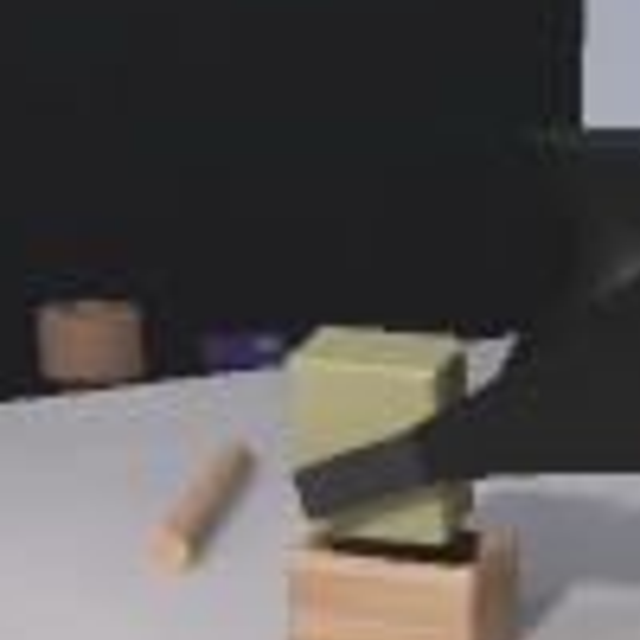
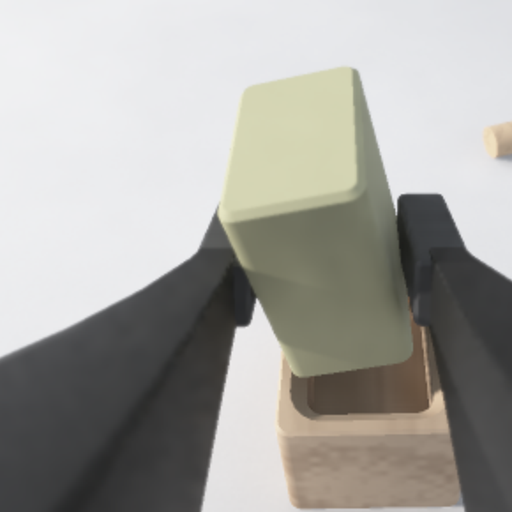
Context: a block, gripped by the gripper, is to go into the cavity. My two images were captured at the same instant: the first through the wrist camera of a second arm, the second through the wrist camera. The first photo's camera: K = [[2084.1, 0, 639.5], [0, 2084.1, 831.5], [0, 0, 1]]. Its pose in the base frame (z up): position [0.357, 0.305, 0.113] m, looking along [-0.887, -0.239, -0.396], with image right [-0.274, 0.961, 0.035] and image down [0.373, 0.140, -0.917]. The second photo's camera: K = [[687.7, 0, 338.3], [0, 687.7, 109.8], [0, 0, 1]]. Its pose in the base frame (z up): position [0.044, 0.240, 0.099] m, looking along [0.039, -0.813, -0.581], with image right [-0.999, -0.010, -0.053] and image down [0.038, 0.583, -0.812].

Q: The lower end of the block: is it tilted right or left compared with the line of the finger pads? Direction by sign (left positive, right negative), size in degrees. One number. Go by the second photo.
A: -14
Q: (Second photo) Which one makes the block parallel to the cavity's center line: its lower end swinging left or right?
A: Left
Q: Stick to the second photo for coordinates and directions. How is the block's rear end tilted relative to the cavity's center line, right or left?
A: Left
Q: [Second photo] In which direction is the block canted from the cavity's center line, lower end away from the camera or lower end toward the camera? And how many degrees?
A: 0 degrees
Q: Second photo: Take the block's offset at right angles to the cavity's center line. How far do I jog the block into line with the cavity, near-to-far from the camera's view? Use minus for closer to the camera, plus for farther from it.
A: -2 mm
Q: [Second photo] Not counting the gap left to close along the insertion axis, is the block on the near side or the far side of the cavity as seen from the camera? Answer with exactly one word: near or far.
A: far
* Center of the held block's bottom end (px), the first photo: (389, 521)
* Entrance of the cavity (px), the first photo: (404, 542)
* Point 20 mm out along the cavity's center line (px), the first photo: (402, 421)
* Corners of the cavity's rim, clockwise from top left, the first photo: (312, 546), (352, 521), (493, 537), (459, 563)
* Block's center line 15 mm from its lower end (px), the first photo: (382, 434)
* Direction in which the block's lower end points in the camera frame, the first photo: [0.01, 0.83, 0.55]
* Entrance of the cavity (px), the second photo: (367, 320)
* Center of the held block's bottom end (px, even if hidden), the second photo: (350, 293)
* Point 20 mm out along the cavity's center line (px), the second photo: (362, 217)
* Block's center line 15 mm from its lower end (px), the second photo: (324, 218)
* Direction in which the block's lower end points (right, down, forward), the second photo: [0.23, 0.79, 0.57]
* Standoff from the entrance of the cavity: 4 mm
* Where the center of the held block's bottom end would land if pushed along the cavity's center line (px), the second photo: (351, 311)
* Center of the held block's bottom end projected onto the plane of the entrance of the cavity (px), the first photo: (390, 544)
